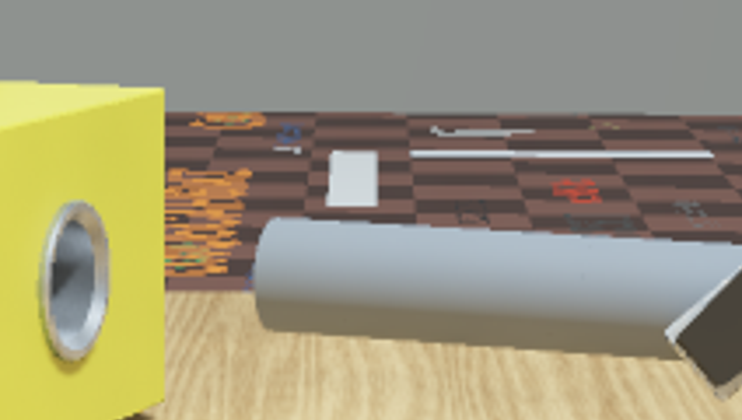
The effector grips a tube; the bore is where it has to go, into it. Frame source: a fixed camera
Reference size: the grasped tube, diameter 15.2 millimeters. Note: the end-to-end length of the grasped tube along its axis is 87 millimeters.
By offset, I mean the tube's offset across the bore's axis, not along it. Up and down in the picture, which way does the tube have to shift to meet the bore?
Down
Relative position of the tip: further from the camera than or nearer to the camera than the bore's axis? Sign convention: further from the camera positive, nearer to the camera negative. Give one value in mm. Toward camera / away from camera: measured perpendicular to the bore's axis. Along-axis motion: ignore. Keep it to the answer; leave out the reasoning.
-0.4
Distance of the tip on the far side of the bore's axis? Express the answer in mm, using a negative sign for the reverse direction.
-0.4
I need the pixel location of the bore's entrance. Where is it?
(79,280)
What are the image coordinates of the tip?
(274,274)
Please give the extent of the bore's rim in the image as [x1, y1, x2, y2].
[55, 221, 103, 340]
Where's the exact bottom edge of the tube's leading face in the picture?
(271,331)
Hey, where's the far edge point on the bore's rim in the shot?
(103,282)
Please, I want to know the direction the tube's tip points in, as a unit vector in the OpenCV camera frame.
[-0.89, -0.02, 0.45]
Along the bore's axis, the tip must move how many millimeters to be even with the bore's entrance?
28.5 mm
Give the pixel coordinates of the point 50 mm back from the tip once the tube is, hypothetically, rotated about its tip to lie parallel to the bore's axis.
(639,298)
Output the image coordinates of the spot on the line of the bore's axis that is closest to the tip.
(274,294)
